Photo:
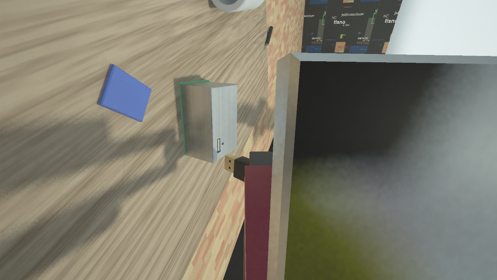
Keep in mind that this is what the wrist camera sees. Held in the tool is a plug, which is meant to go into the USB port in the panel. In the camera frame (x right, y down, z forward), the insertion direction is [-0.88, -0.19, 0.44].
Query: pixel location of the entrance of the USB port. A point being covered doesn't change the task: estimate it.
(218, 145)

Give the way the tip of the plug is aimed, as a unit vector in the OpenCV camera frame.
[-0.78, -0.25, 0.57]

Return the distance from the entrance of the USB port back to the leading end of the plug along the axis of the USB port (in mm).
8.8 mm

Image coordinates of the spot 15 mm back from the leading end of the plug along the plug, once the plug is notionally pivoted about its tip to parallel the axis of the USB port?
(243, 166)

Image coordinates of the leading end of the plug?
(226, 161)

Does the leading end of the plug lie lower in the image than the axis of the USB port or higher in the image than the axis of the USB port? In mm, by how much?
lower, 10.4 mm

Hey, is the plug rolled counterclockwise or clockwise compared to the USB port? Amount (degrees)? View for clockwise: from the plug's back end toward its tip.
Hard to tell from this view: somewhere between 12° clockwise and 16° counterclockwise. A closer look or another angle would help.

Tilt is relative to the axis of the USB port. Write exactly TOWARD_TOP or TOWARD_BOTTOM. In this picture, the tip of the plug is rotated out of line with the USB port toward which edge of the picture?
TOWARD_TOP

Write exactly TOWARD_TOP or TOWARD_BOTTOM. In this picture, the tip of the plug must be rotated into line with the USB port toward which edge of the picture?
TOWARD_BOTTOM

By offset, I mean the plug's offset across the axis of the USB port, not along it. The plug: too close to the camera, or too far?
Too far

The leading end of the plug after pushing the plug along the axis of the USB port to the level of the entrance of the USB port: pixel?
(217, 158)

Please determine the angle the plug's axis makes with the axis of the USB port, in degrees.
10°
